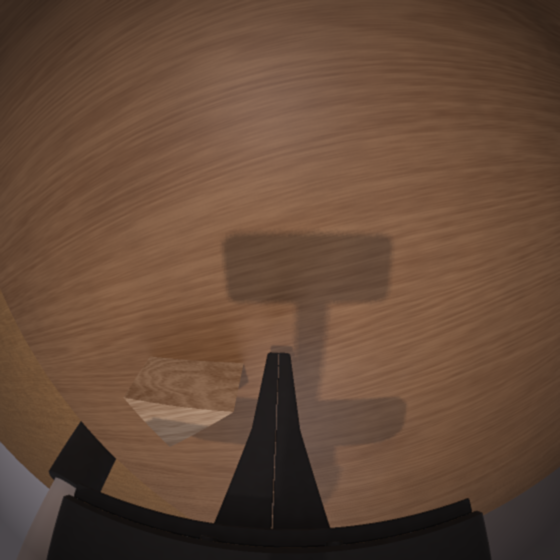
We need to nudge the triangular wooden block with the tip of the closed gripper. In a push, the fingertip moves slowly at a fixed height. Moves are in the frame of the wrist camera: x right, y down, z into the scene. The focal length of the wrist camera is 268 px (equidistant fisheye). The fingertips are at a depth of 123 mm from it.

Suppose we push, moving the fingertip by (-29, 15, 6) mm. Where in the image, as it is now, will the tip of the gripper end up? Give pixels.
(221, 378)

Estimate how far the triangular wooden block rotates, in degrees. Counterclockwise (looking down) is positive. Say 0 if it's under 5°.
-17

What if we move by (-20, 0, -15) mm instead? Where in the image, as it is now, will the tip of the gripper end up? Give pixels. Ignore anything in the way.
(231, 363)

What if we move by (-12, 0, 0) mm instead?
(252, 354)

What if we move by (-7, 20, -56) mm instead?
(255, 464)

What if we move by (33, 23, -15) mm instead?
(352, 409)

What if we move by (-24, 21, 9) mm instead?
(233, 387)

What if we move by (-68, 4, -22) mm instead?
(124, 368)
